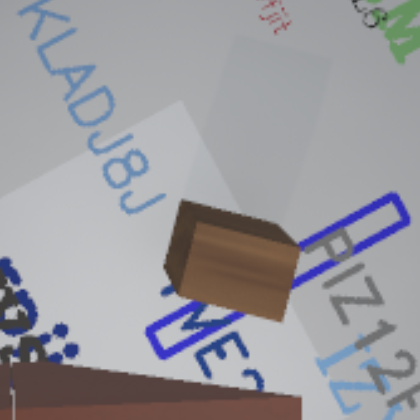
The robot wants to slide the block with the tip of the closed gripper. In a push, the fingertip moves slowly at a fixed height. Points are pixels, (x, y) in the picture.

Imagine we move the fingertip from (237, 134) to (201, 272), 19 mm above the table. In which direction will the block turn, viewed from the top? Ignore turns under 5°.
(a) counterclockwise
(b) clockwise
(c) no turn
a

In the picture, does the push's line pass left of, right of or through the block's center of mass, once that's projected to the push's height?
Left of it
